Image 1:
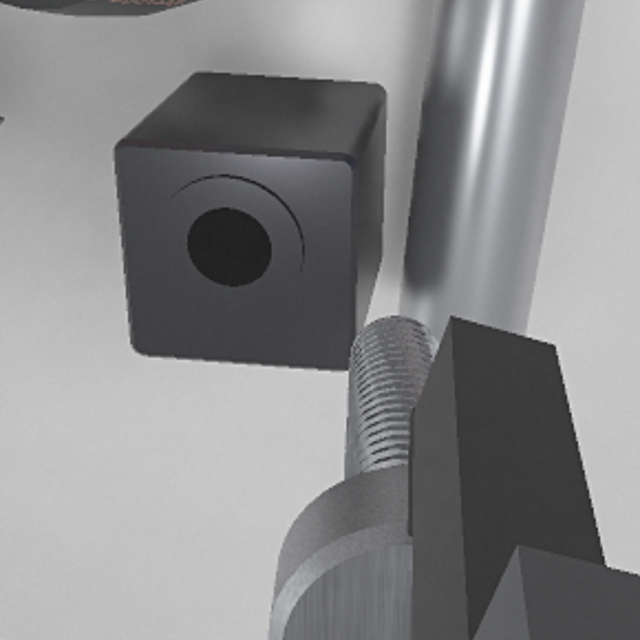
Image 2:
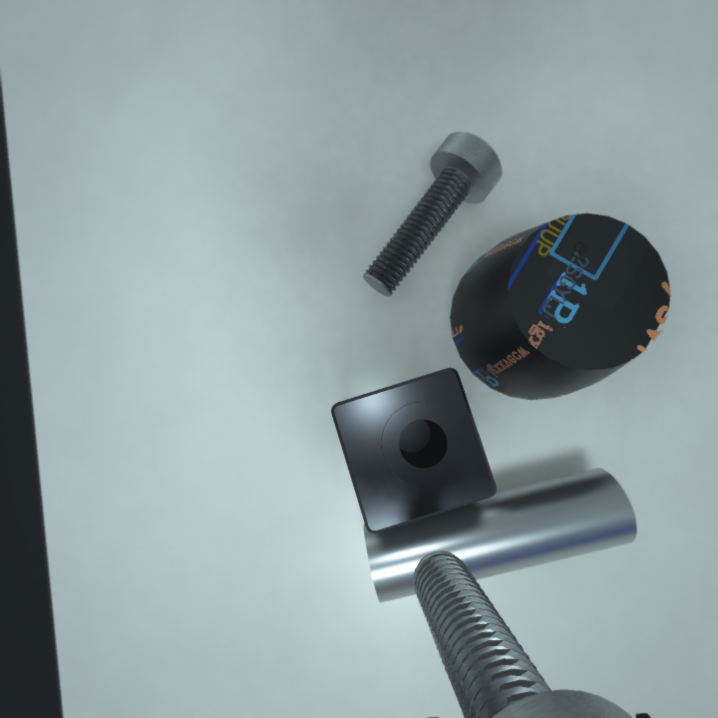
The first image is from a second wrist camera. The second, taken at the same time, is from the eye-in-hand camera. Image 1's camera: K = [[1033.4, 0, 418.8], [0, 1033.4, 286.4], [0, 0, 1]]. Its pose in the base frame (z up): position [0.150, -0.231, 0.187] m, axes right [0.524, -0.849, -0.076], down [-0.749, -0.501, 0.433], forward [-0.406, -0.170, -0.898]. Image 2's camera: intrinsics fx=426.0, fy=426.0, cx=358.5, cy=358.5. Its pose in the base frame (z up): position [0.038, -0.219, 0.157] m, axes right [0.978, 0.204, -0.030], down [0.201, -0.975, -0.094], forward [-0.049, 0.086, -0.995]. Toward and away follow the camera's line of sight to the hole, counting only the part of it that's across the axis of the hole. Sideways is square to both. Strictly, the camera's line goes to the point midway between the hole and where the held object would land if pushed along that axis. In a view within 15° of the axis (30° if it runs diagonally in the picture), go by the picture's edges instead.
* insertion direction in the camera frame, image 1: [0.08, -0.43, 0.90]
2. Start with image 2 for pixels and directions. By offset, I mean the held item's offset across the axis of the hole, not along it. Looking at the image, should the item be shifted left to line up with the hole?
Yes
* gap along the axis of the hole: 20.6 mm
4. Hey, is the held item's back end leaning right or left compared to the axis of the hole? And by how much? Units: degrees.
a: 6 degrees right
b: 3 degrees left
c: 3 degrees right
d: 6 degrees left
a
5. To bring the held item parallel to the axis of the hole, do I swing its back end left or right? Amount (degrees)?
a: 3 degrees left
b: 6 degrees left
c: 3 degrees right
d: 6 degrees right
b
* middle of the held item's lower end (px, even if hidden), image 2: [439, 577]
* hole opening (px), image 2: [423, 443]
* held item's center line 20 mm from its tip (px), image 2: [462, 621]
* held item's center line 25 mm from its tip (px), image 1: [399, 427]
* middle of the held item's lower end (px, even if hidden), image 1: [395, 355]
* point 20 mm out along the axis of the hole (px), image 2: [431, 450]
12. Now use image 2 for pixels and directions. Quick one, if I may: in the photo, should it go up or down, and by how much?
Up, 34.8 mm
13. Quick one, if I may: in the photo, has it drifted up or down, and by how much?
Down, 34.8 mm
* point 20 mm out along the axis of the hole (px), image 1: [201, 294]
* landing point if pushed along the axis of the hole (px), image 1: [406, 302]
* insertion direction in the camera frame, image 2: [0.03, 0.09, 1.00]
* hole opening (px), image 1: [229, 247]
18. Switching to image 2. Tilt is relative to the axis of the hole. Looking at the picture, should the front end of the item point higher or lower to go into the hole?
lower
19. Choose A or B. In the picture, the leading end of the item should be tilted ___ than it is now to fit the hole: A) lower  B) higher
A
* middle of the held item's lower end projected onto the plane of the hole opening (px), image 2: [429, 551]
